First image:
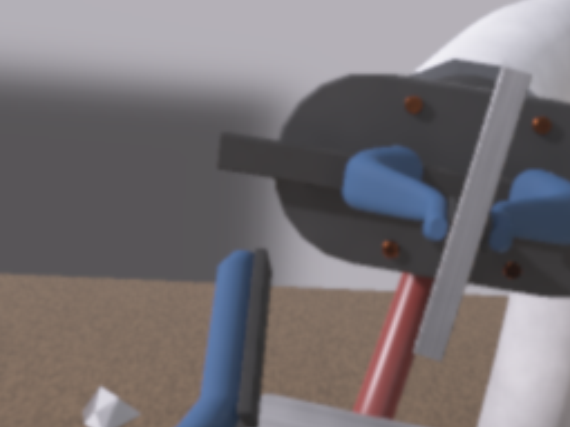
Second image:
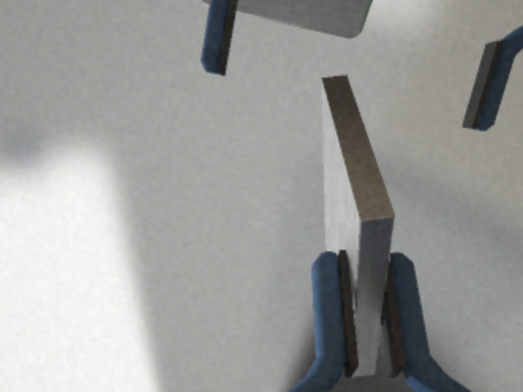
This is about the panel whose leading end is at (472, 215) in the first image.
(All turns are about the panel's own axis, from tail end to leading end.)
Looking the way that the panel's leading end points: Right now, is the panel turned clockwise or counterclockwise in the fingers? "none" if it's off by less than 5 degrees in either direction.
Counterclockwise
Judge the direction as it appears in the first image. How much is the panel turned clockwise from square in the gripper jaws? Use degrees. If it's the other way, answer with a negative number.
7
